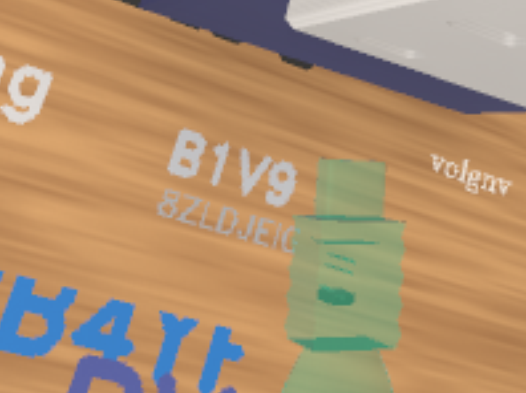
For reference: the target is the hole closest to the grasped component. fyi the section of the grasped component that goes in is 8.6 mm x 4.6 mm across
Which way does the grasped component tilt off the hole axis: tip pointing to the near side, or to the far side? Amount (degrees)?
near side, 6°
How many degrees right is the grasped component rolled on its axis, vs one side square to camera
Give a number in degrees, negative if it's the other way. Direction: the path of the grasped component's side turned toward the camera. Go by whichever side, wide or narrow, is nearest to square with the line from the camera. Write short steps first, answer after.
Across its tip, its midline runs from (324,158) to (379,161)
Square to the camera, that would run from (321,158) to (382,162)
So it's rolled about 26° right
Answer: 26
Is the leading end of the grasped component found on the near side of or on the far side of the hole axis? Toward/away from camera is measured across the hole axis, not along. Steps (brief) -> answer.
Tip at (352,160), hole at (391,48)
Gap along the axis ≈ 14.8 mm
Pushed straight in, it lands at (377,52)
Its miss has a component of 7.5 px to the far side
Scale that way ≈ 1.46 px/mm
Offset = 7.5 / 1.46 = 5.1 mm
Answer: far side
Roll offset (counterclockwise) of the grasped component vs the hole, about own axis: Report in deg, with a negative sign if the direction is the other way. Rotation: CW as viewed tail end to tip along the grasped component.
1
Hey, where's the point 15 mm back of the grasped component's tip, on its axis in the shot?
(345,280)
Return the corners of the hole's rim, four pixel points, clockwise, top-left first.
(351,39), (370,35), (431,56), (410,59)
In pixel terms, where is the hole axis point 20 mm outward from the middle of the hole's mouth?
(356,201)
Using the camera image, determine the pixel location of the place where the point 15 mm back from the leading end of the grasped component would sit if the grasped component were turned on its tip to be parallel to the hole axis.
(325,278)
